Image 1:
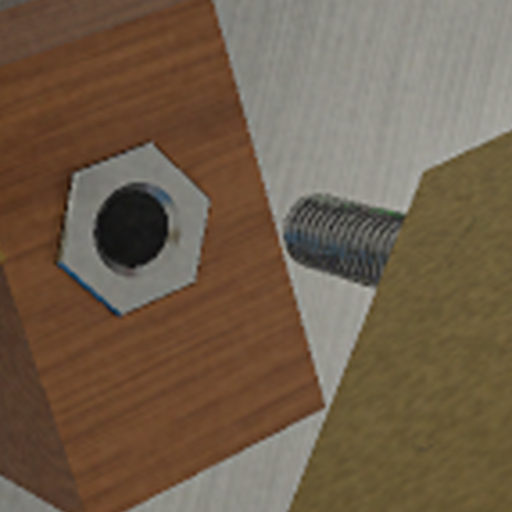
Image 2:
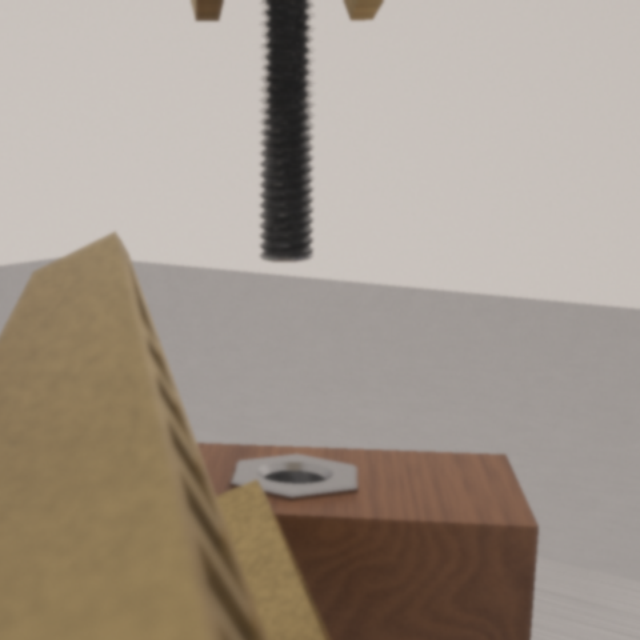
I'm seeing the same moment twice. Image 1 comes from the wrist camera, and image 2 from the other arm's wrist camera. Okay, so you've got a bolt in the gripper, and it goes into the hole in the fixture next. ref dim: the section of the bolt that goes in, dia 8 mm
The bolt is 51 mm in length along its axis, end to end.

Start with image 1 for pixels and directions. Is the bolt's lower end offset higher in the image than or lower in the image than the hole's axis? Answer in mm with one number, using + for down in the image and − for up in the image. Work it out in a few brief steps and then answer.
Leading end at (314, 230), hole at (138, 230)
Gap along the axis ≈ 30.9 mm
Pushed straight in, it lands at (172, 197)
Its miss has a component of 40.4 px up in the image
Scale that way ≈ 8.59 px/mm
Offset = 40.4 / 8.59 = 4.7 mm
Answer: -4.7
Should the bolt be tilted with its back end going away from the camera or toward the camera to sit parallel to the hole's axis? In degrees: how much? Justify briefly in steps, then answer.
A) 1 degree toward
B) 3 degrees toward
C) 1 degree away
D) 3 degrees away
Leading end at (314, 230)
10 mm back along its center line: (363, 244)
If it were straight, that would be at (369, 243)
The difference has a component of 4.6 px toward the camera
At about 8.29 px/mm, that's 4.6 / 8.29 = 0.6 mm
Its back end leans asin(0.6 / 10) = 3° that way, so its leading end points away from the camera
Answer: D
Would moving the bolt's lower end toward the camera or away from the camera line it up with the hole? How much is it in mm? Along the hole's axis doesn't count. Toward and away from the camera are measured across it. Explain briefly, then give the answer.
Image 1: leading end at (314, 230), hole at (138, 230)
Image 2: leading end at (286, 257), hole at (294, 472)
Let g be the gap along the axis, d the offset away from image 1's camera, and s the offset downward in image 1
s ≈ -4.7 mm
In image 1 it looks 17.3 mm out along the axis: 0.47 g + 0.88 d + 0.02 s = 17.3
In image 2 it looks 31.2 mm out along the axis: 0.96 g + 0.23 d - 0.17 s = 31.2
Solving: g = 30.9 mm, d = 3.3 mm
Answer: 3.3 mm toward
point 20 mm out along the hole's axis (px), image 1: (224, 253)
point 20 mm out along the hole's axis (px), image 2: (297, 338)
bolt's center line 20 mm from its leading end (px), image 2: (287, 117)
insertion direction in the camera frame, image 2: [0.02, 0.97, 0.23]
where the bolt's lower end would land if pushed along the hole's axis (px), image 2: (282, 461)
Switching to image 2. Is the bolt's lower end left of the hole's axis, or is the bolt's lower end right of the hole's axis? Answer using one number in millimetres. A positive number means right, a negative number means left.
-1.9
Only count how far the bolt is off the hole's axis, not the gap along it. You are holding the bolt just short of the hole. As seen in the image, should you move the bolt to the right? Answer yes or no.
Yes
